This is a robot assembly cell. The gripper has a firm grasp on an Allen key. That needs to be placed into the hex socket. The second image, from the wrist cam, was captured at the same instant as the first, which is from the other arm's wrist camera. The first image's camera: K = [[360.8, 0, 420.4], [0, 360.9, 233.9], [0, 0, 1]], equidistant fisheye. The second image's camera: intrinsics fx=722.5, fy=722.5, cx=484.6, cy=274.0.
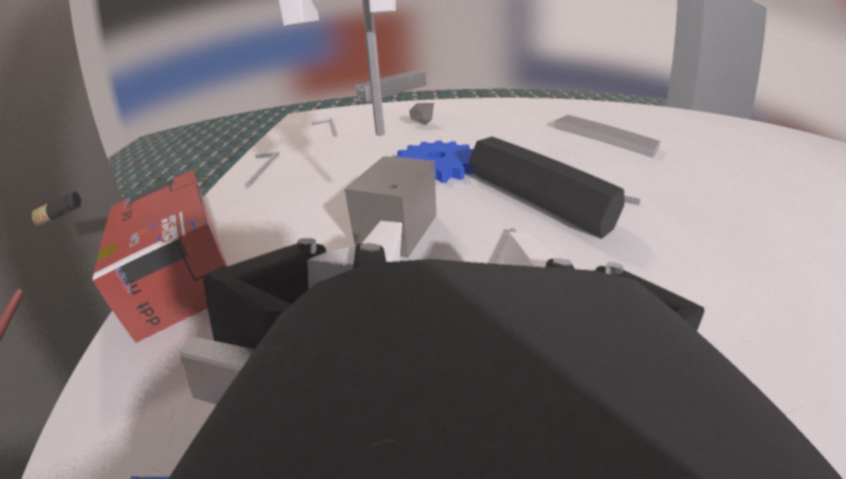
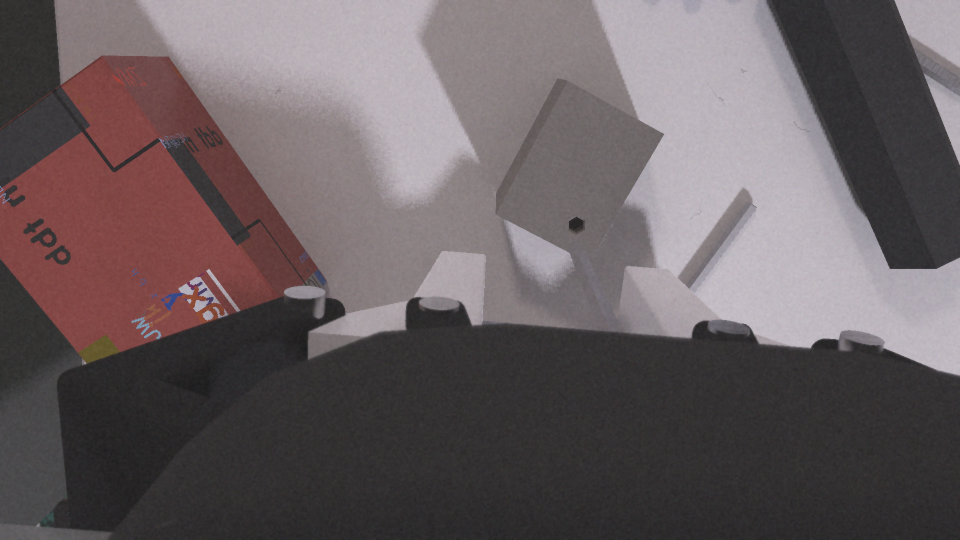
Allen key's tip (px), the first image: (380, 134)
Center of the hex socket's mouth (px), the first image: (392, 186)
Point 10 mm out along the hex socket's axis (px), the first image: (390, 164)
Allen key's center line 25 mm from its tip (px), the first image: (374, 72)
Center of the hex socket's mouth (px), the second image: (576, 224)
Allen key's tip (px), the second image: (575, 247)
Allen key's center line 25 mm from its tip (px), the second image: (588, 279)
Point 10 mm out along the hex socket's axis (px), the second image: (580, 233)
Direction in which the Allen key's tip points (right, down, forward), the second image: [0.02, -0.28, 0.96]
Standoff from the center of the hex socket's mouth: 23.4 mm
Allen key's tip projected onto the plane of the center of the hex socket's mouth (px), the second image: (566, 225)
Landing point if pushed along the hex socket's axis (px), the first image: (386, 187)
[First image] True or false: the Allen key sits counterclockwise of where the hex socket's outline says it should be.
True.
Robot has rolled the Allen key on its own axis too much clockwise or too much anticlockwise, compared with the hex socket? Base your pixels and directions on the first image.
anticlockwise
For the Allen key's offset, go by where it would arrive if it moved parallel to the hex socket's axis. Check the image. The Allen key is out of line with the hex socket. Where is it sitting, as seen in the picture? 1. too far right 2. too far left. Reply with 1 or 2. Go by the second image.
2
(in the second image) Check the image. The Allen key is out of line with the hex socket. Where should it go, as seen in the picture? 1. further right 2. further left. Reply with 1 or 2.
1
